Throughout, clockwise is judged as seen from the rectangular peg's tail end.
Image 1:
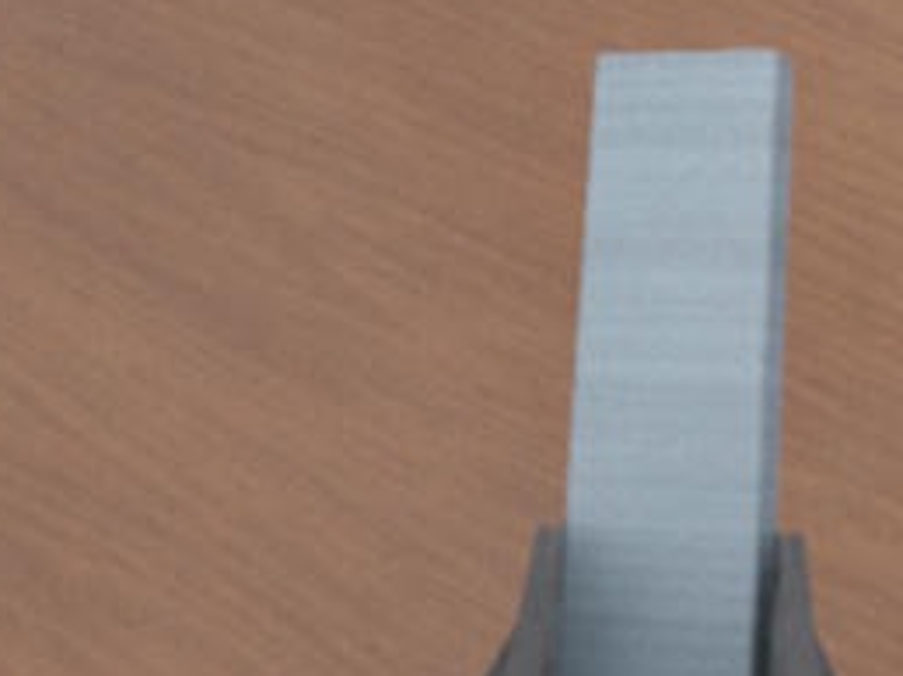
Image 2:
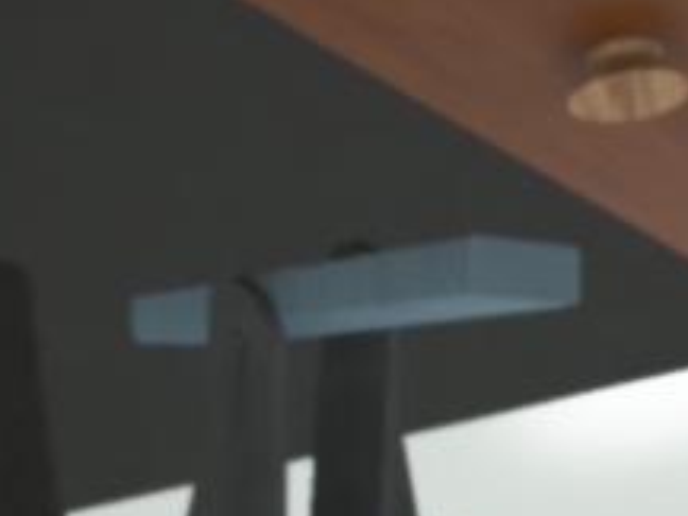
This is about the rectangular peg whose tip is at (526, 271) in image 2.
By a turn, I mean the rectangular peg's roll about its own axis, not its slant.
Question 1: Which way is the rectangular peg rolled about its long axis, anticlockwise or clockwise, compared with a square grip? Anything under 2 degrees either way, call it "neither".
anticlockwise

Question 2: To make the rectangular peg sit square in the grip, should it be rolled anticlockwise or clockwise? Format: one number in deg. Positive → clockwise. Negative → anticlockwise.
19
